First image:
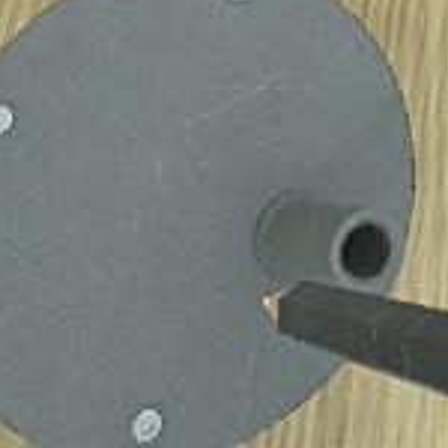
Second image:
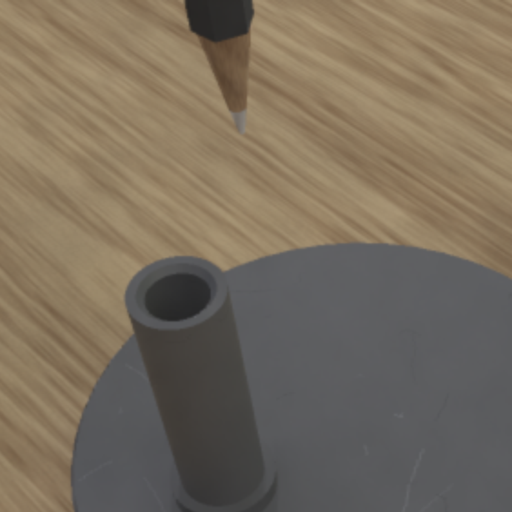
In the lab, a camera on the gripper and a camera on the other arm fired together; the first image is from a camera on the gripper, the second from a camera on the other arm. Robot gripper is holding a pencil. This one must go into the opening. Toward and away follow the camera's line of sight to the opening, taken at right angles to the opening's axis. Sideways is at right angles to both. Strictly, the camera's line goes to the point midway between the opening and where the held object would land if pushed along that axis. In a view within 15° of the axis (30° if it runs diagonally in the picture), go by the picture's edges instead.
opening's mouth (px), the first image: [368, 251]
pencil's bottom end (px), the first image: [266, 301]
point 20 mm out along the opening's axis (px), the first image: [408, 259]
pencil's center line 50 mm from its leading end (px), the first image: [380, 334]
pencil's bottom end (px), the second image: [242, 132]
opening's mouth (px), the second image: [176, 291]
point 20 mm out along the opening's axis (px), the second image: [148, 182]
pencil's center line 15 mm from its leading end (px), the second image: [226, 43]
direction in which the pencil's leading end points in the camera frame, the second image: [0.04, 0.57, 0.82]
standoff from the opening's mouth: 12 mm
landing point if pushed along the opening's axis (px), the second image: [252, 195]
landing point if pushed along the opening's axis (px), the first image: [248, 294]
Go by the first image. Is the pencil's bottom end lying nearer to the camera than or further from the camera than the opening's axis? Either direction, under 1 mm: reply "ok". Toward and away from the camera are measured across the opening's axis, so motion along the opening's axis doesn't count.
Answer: nearer
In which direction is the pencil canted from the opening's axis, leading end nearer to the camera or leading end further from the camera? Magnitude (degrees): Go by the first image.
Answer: nearer, 1°
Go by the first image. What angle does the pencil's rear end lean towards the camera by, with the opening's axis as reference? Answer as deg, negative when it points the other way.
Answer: -1
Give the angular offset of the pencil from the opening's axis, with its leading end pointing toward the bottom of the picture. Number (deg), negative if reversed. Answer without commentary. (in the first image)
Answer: 2
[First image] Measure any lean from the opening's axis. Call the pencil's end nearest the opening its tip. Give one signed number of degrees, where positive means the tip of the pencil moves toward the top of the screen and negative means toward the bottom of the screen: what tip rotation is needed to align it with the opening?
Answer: 2
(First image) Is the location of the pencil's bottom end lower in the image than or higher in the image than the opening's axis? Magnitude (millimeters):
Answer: lower, 12 mm
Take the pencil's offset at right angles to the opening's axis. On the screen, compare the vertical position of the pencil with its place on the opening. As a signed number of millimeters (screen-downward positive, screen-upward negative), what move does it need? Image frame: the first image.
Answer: -12 mm
